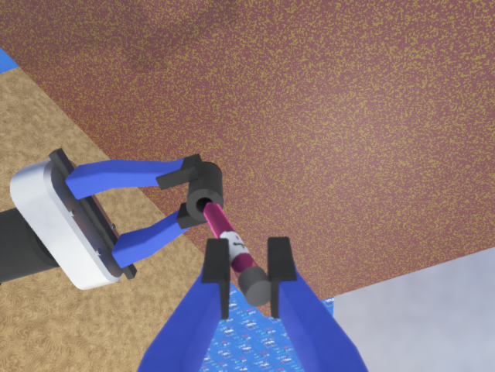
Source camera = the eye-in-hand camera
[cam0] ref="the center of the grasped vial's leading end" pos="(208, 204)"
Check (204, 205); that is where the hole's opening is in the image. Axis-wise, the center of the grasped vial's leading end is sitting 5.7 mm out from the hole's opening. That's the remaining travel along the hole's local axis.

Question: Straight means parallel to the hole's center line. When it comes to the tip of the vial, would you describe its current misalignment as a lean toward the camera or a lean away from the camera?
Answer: Away
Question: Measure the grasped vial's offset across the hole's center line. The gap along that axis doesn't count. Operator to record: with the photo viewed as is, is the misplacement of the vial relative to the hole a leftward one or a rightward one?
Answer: Rightward
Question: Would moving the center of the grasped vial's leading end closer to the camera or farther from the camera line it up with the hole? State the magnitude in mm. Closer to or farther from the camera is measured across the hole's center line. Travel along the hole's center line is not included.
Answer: farther, 4.1 mm
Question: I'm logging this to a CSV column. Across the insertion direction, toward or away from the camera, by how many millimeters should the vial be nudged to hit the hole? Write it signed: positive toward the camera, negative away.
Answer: -4.1
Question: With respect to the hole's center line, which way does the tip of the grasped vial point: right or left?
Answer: left
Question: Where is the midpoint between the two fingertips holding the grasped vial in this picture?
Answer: (248, 255)
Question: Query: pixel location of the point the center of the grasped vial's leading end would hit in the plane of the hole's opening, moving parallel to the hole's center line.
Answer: (208, 199)
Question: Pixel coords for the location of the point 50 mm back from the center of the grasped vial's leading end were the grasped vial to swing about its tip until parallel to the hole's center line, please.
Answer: (207, 256)
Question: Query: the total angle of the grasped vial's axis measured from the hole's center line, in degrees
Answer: 15°
